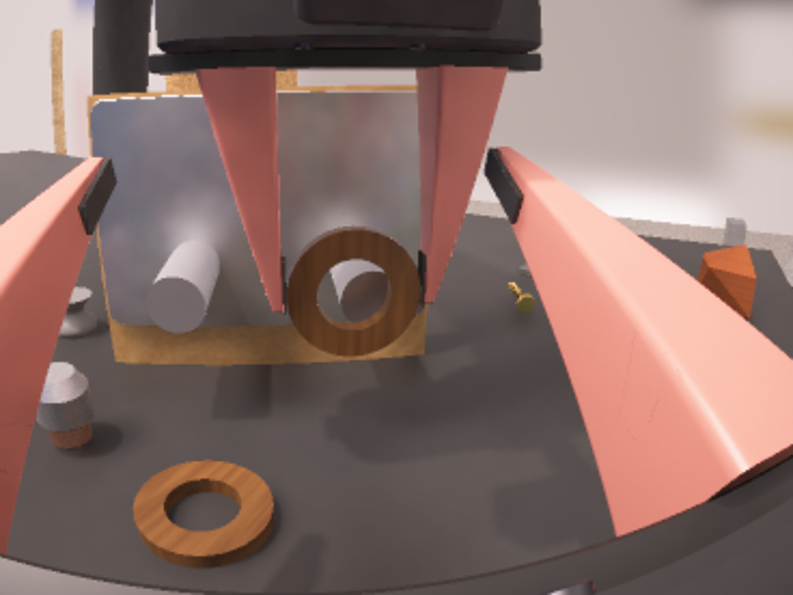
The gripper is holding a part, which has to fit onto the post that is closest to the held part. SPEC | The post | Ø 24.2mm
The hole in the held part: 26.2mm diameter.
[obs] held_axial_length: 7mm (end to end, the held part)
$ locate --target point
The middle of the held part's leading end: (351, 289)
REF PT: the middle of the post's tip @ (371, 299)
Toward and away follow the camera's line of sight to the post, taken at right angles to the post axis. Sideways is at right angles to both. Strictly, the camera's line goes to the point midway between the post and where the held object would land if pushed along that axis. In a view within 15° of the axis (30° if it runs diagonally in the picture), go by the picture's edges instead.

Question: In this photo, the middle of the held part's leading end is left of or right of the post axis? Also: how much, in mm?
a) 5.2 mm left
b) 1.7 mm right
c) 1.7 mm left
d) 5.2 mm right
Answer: a
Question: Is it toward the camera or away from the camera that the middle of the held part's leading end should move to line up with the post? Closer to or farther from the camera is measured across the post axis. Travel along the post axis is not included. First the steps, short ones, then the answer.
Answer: Leading end at (351, 289), post at (371, 299)
Gap along the axis ≈ 11.8 mm
Pushed straight on, it lands at (347, 278)
Its miss has a component of 29.4 px toward the camera
Scale that way ≈ 2.36 px/mm
Offset = 29.4 / 2.36 = 12.5 mm
Answer: away
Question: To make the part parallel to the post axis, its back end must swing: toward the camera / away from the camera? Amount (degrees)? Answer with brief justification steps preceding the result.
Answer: Leading end at (351, 289)
10 mm back along its center line: (355, 298)
If it were straight, that would be at (356, 300)
The difference has a component of 1.3 px toward the camera
At about 2.64 px/mm, that's 1.3 / 2.64 = 0.5 mm
Its back end leans asin(0.5 / 10) = 3° that way, so its leading end points away from the camera
Answer: away, 3°
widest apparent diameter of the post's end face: 62 px
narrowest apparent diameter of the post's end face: 55 px
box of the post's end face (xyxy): [341, 271, 401, 327]
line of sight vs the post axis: 25°
